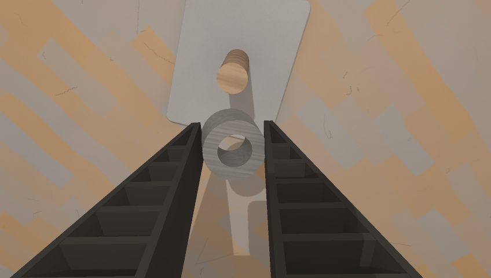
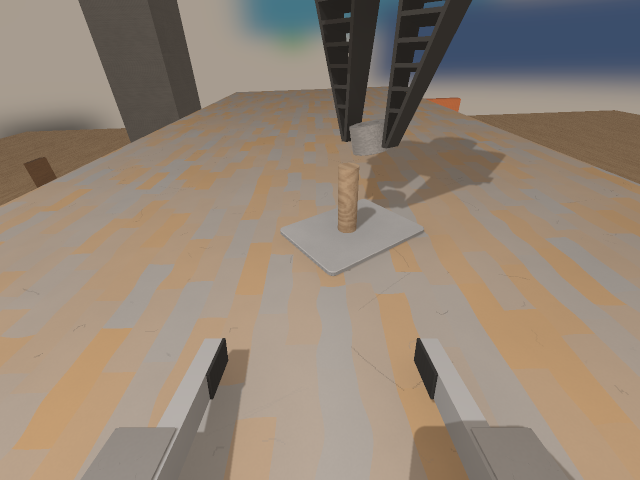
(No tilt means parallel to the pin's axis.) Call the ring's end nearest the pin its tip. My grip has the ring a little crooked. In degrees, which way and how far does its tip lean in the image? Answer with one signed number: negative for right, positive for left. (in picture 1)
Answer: 9.9°
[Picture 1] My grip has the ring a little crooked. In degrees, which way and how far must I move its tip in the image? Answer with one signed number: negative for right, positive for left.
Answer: -9.9°
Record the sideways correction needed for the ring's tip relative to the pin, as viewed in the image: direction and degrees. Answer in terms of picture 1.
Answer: Right, 9.9°
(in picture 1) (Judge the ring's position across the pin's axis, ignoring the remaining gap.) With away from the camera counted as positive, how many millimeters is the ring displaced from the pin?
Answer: 26.1 mm
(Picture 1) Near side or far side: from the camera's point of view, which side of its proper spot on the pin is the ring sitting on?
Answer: Far side
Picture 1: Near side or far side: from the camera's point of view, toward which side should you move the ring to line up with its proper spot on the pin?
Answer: Near side
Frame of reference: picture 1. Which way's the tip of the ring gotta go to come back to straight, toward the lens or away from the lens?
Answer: Toward
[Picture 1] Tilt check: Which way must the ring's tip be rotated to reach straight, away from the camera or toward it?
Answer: The tip must be rotated 4.4° toward the camera.
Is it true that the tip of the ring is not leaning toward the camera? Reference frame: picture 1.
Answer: Yes
